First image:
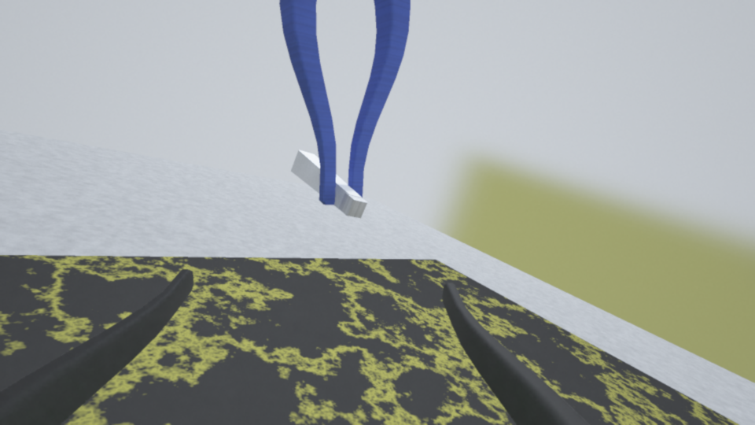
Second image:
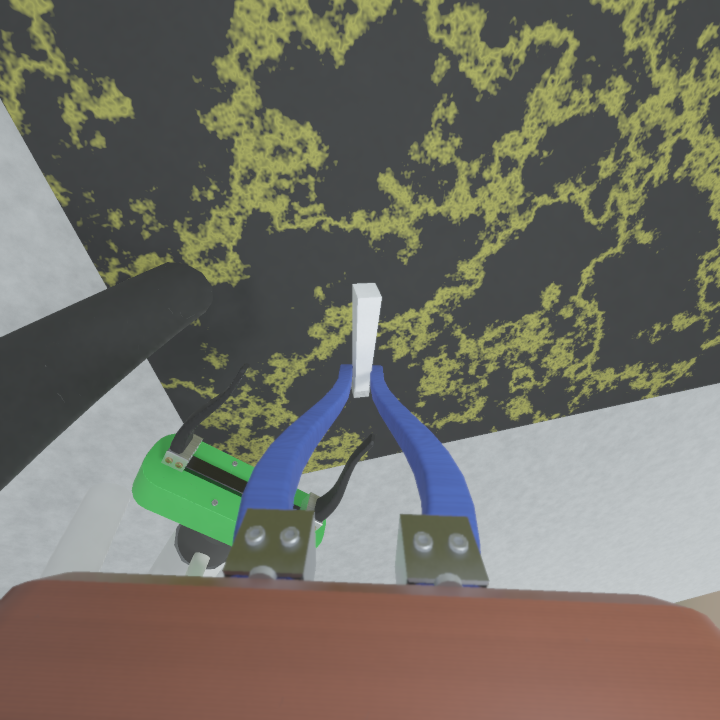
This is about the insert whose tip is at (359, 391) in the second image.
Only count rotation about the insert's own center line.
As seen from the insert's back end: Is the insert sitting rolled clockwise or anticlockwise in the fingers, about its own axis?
Anticlockwise

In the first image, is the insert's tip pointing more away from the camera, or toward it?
Toward

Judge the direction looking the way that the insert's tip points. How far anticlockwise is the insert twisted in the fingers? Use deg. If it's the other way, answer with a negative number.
12
